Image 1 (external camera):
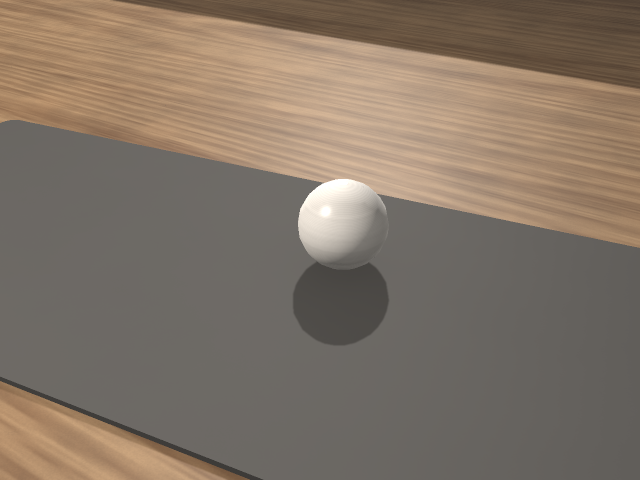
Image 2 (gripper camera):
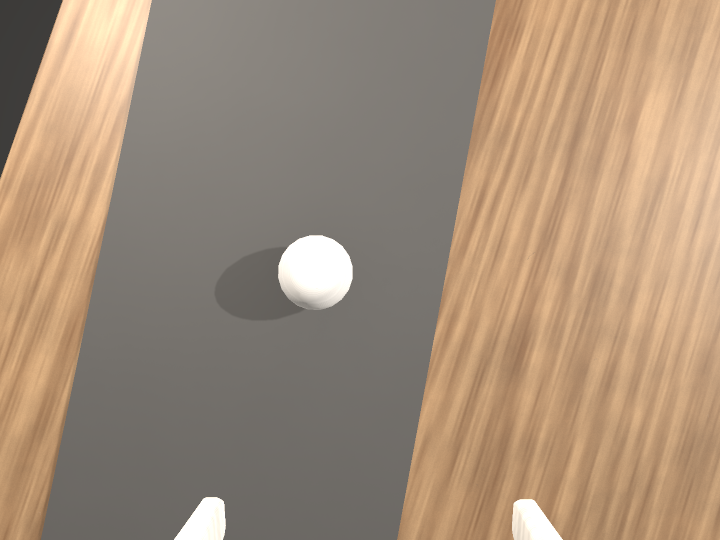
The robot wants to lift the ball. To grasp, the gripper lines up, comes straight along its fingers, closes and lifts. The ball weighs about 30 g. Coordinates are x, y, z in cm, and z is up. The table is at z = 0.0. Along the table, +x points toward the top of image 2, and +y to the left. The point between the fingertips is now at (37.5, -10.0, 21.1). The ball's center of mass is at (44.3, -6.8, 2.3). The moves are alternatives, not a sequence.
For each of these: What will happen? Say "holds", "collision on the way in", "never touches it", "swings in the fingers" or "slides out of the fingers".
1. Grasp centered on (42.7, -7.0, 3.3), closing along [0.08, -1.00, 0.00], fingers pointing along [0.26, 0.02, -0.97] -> slides out of the fingers
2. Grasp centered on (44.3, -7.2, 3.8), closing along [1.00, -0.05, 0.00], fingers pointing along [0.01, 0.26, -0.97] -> slides out of the fingers
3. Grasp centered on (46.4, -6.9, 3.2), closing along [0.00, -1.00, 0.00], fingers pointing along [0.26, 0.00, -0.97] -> slides out of the fingers
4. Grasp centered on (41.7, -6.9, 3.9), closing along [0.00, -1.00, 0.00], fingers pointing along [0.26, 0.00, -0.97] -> never touches it
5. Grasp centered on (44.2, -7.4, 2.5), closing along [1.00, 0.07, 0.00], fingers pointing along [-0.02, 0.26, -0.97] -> holds
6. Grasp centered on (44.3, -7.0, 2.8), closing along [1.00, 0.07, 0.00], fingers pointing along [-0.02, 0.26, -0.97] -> holds
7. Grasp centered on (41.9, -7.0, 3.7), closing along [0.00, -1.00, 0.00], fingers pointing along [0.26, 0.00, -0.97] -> never touches it
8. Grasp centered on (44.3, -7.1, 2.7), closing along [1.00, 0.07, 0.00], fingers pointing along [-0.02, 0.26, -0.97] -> holds
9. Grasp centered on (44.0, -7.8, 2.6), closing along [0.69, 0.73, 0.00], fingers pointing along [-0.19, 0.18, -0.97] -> holds
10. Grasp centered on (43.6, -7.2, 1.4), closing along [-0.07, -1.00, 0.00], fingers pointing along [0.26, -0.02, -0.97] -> holds
